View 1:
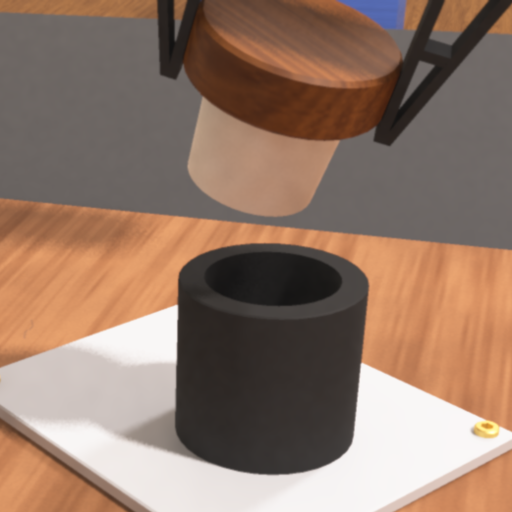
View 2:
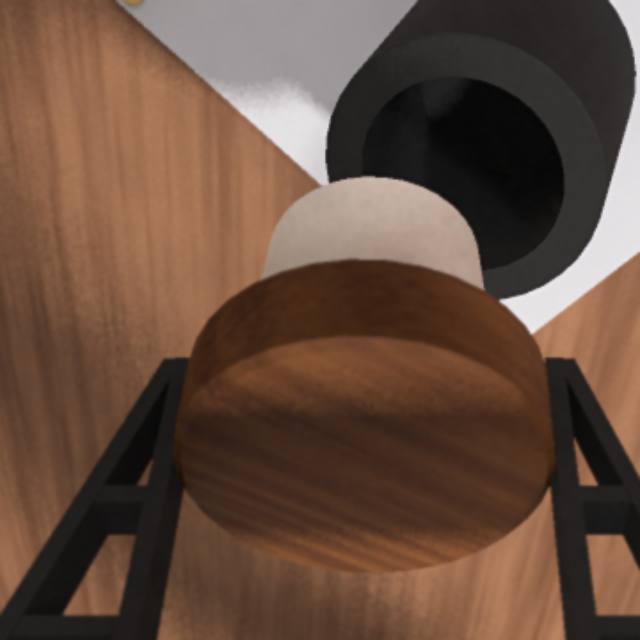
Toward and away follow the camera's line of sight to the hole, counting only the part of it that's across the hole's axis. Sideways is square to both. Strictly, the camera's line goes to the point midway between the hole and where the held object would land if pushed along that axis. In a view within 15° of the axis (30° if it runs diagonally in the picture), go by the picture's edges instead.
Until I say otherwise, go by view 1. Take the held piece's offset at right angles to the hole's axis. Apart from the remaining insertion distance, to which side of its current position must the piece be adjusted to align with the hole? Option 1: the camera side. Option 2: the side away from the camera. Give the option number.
2
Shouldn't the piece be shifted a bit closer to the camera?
No
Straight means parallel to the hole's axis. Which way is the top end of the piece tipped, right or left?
It's tipped right.
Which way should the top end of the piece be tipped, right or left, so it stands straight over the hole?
It should be tipped left.
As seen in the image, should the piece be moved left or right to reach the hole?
Right
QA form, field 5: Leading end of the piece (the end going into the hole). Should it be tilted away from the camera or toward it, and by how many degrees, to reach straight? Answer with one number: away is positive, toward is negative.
-12°
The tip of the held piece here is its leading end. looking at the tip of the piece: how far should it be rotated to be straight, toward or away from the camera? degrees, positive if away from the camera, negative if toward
-12°
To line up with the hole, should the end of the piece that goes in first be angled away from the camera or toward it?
toward
